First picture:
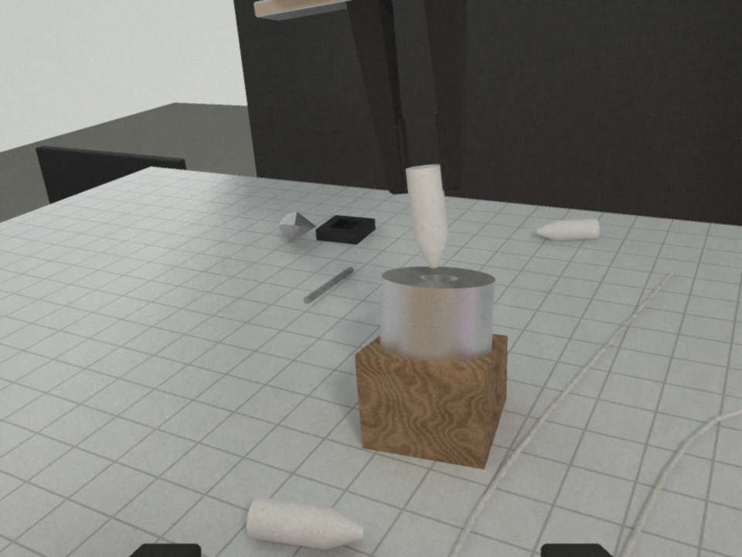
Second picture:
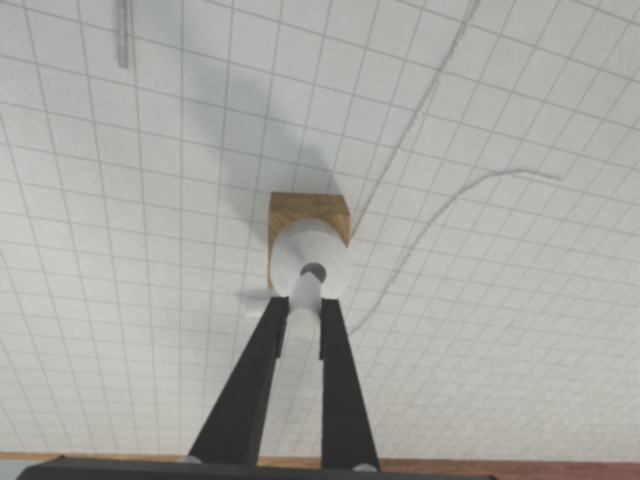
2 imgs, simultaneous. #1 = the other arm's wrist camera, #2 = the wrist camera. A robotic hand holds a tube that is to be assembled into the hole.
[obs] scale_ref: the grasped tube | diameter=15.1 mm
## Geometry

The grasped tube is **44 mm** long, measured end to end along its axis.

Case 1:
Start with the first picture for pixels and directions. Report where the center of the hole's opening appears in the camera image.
[439, 277]

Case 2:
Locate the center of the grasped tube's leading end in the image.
[434, 267]

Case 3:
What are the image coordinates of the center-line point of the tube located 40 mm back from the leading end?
[424, 175]

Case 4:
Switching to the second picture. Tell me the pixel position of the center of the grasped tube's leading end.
[309, 274]

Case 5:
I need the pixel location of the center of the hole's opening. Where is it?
[313, 274]

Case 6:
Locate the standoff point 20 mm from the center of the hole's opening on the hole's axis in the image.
[316, 290]

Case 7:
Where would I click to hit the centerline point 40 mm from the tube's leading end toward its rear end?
[304, 317]

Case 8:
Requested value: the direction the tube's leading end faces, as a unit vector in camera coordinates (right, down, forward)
[0.02, -0.39, 0.92]

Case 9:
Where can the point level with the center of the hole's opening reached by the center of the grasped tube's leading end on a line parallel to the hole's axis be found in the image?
[308, 271]

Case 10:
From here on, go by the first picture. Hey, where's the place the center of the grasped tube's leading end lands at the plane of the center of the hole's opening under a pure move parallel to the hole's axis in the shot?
[433, 276]

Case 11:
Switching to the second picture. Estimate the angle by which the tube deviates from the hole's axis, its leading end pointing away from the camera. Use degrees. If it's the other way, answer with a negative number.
-4

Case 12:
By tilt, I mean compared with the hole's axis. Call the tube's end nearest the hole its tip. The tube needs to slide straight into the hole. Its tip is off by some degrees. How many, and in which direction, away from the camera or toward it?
4 degrees, toward the camera.

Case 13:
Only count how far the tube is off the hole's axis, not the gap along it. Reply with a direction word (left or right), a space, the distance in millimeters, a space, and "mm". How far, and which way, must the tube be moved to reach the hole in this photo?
right 2.5 mm

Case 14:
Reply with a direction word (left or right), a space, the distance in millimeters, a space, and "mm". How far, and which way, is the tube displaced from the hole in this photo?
left 2.5 mm

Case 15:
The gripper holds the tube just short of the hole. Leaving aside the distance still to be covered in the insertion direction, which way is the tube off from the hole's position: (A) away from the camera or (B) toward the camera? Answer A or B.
B

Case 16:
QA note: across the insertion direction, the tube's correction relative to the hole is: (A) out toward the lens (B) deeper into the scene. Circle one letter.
B
